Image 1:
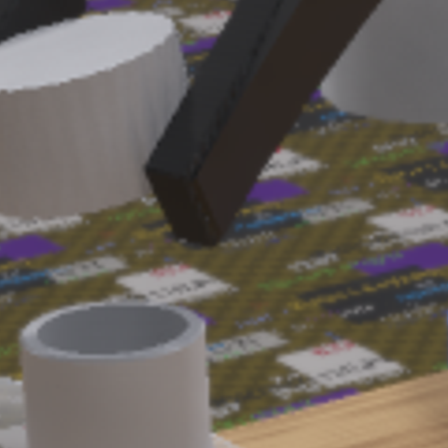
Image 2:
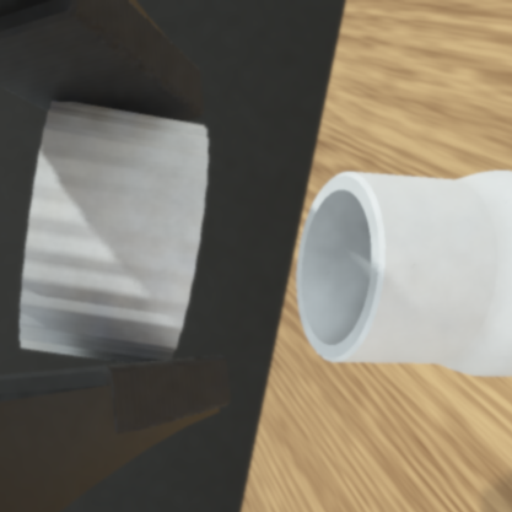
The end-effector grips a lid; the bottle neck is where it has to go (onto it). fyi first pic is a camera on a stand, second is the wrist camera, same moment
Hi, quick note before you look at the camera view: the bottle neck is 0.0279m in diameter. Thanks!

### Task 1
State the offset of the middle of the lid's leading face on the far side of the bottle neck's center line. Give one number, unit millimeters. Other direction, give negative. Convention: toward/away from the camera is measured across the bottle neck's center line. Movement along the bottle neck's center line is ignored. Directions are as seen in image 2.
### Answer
-0.3
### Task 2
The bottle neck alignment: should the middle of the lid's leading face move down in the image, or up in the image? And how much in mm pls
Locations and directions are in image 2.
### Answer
1.6 mm down
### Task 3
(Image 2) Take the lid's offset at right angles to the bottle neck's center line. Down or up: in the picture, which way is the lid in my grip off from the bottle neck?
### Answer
up
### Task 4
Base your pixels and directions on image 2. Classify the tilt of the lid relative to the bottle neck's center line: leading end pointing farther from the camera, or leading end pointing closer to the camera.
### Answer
Closer
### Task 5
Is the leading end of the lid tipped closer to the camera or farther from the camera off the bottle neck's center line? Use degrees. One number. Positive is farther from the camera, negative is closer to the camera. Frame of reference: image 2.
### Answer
-8
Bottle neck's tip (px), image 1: (112, 328)
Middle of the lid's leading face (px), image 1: (95, 176)
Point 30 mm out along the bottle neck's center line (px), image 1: (99, 135)
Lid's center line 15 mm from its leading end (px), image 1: (72, 82)
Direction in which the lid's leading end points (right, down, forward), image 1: [0.22, 0.95, 0.21]
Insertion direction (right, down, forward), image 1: [0.06, 0.98, 0.19]
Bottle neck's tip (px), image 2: (333, 268)
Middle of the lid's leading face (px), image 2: (181, 249)
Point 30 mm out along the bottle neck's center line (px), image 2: (134, 259)
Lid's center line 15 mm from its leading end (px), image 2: (75, 232)
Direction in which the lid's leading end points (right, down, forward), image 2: [0.98, 0.14, 0.11]
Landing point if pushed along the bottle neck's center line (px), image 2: (334, 257)
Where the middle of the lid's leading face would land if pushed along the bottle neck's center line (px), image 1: (105, 326)
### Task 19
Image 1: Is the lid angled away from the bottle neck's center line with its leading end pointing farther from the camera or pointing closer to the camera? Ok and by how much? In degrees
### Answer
1° farther
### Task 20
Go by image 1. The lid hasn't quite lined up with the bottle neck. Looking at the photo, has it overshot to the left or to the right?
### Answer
It has overshot to the left.
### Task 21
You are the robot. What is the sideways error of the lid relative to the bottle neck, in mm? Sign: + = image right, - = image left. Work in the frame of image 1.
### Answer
-1.0 mm
